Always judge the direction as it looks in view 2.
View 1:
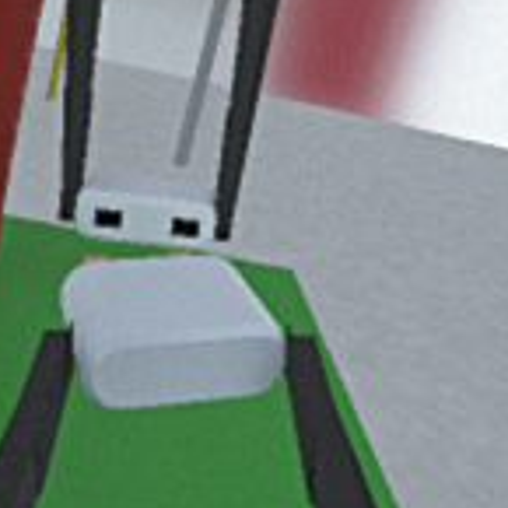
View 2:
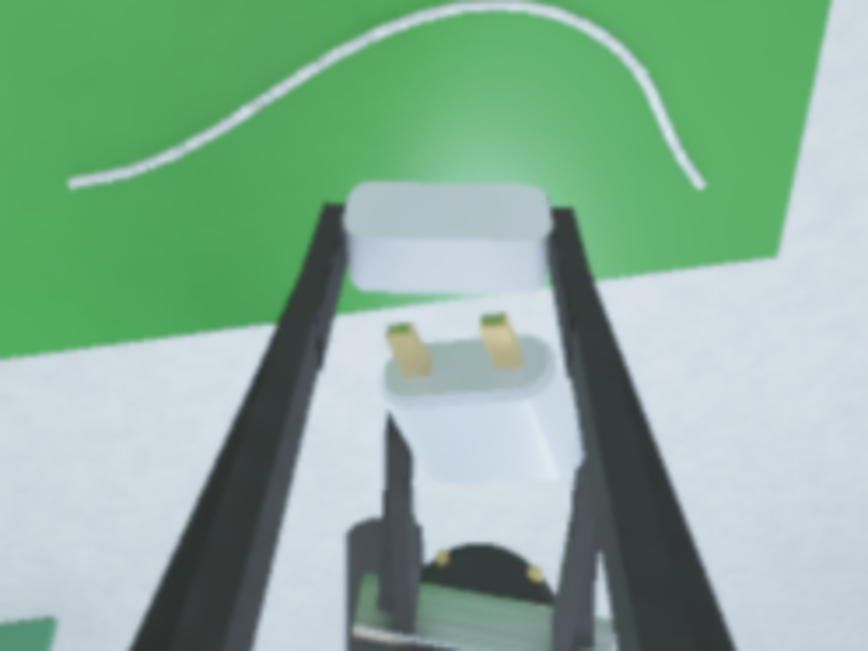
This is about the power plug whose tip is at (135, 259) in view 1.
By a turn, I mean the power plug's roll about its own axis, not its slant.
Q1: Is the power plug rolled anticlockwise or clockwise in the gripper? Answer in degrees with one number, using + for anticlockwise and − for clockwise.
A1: 3
